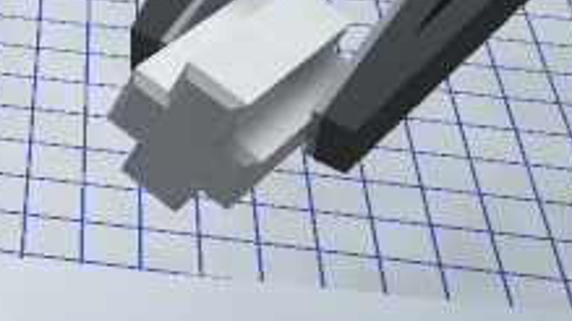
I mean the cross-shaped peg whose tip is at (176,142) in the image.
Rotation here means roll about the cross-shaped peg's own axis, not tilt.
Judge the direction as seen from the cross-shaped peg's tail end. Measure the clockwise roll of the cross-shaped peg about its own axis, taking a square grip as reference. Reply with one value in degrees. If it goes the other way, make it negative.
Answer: -13
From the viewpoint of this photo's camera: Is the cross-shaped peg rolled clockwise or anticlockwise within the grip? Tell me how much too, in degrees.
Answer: Clockwise, 13°
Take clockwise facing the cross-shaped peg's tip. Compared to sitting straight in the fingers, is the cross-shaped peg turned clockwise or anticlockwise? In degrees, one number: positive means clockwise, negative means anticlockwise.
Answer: 13
